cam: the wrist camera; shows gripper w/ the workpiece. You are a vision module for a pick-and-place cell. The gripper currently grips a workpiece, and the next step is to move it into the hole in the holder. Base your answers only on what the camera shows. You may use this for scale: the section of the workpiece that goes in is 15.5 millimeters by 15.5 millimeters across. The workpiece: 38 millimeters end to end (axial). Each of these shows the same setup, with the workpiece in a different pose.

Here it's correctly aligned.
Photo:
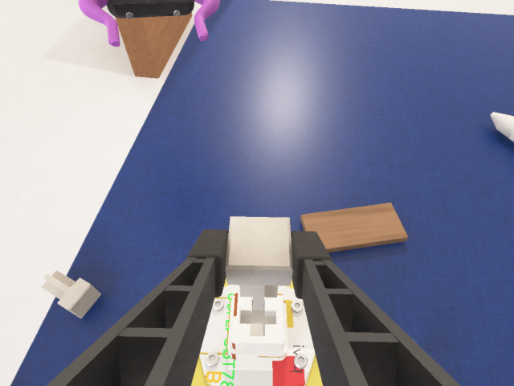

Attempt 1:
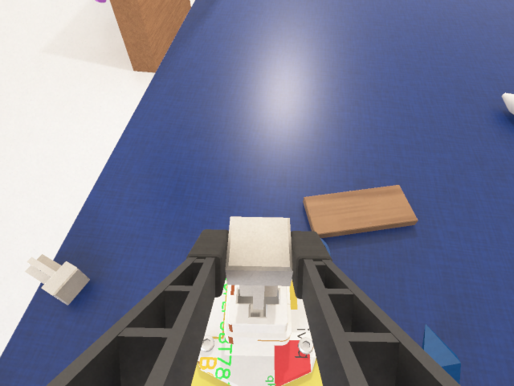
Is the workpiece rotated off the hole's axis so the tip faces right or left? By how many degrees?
0°

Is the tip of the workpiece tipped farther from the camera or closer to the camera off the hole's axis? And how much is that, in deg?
0°

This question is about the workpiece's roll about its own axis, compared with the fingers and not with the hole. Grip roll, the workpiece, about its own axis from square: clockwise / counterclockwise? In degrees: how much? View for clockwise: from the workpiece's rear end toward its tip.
0°
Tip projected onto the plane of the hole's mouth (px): [258, 293]
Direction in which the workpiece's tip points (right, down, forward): [-0.01, 0.68, 0.73]
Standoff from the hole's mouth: 2.2 mm

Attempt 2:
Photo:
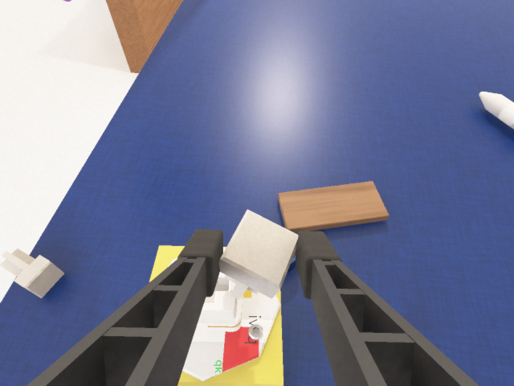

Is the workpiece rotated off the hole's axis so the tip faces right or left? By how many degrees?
Left, 10°

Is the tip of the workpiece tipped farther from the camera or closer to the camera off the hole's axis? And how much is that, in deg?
Farther, 12°

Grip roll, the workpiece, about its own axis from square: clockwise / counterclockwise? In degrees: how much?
Clockwise, 23°
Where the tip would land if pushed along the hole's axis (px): [242, 285]
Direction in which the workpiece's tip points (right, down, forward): [-0.22, 0.54, 0.81]
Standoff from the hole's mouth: 3.1 mm

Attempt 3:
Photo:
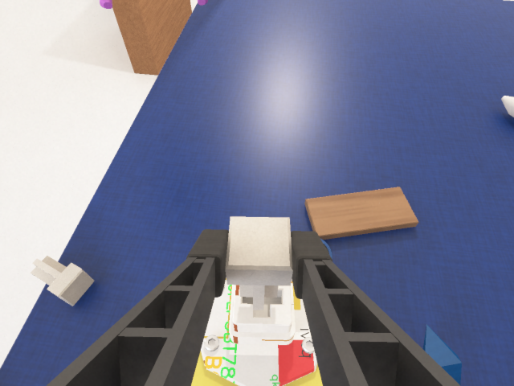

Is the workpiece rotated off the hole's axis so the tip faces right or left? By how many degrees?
0°

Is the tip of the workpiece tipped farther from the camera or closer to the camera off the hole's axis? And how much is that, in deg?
0°

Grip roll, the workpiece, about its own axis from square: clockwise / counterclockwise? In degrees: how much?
0°
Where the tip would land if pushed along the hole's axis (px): [258, 297]
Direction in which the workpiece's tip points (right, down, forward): [0.00, 0.69, 0.73]
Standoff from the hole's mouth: 4.9 mm

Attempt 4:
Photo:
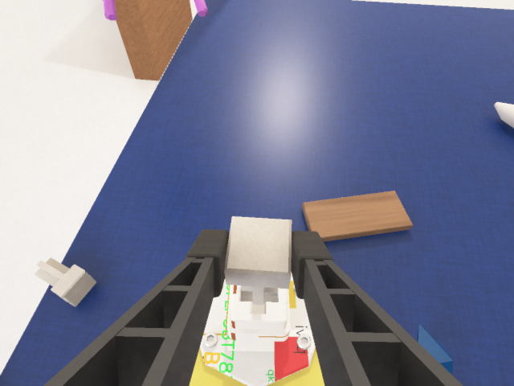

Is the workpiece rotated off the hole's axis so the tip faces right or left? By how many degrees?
0°

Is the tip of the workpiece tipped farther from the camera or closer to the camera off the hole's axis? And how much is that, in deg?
Farther, 6°

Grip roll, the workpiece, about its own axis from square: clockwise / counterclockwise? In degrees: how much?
Clockwise, 3°
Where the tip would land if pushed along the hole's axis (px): [259, 298]
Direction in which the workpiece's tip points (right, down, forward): [0.01, 0.62, 0.78]
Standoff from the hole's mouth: 10.3 mm

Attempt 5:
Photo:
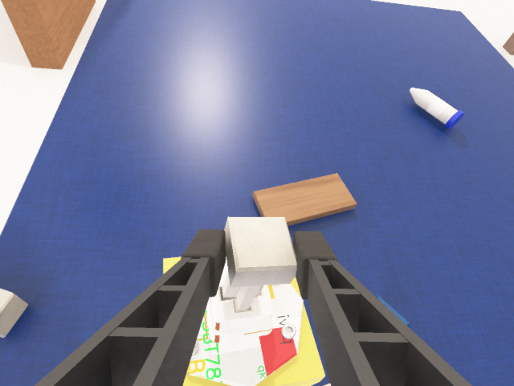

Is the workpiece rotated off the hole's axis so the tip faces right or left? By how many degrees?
Left, 7°

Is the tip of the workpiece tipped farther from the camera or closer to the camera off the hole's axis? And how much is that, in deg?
Closer, 1°

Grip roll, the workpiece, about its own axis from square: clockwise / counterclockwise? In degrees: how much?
Counterclockwise, 12°
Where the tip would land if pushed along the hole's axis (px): [240, 294]
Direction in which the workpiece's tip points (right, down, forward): [-0.24, 0.67, 0.71]
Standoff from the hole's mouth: 2.7 mm

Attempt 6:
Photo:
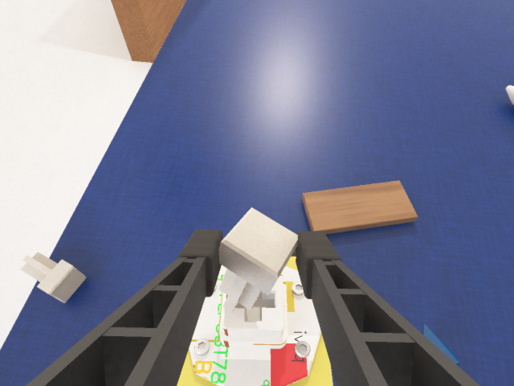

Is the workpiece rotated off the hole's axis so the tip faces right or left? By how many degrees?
Left, 17°

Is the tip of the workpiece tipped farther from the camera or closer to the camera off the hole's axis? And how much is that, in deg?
Closer, 6°

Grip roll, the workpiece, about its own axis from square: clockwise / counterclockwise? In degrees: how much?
Clockwise, 27°
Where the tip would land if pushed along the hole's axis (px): [237, 298]
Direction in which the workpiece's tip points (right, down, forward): [-0.29, 0.72, 0.63]
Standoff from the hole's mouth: 2.5 mm

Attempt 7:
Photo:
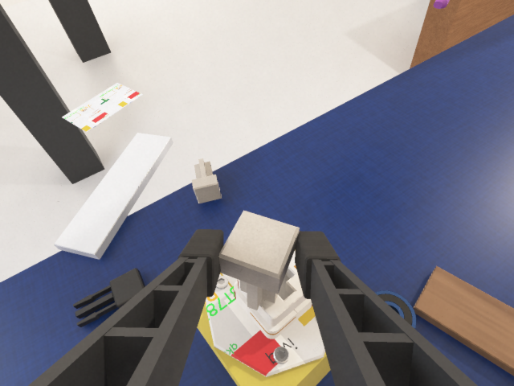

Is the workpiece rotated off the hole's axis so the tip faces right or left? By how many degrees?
0°

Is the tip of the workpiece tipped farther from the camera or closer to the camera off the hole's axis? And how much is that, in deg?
0°

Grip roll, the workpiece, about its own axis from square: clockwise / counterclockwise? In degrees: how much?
Clockwise, 21°
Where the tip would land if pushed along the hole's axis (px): [259, 292]
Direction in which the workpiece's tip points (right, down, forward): [0.00, 0.69, 0.73]
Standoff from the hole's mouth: 0.2 mm
